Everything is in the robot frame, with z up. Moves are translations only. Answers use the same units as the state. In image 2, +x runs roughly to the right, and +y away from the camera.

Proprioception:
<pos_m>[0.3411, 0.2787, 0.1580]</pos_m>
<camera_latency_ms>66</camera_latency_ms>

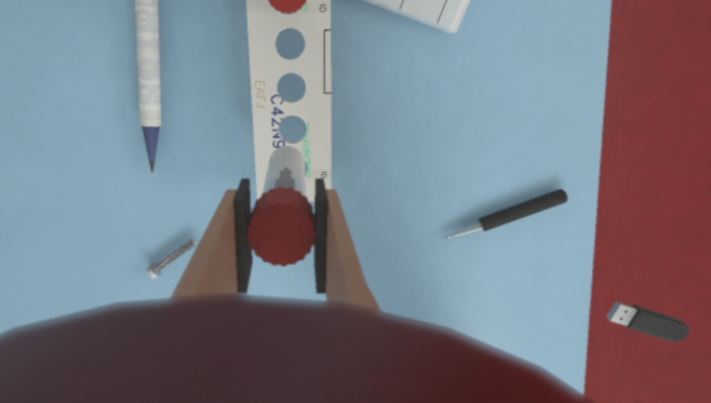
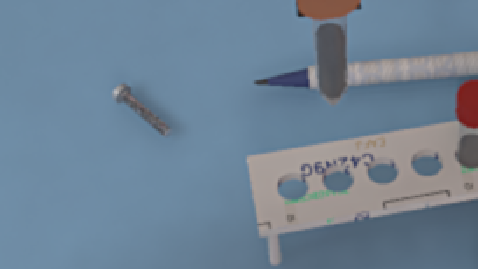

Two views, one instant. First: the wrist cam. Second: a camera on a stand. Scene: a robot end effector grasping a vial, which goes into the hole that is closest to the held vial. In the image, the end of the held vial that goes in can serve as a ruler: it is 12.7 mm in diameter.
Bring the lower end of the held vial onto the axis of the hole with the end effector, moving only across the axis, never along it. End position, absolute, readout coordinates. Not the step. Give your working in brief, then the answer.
Now at [0.3411, 0.2787, 0.1580]
Move by [0.0005, -0.0016, 0.0000]
x: 0.3411 + 0.0005 = 0.3416
y: 0.2787 - 0.0016 = 0.2771
z: 0.1580 + 0.0000 = 0.1580
Answer: [0.3416, 0.2771, 0.1580]
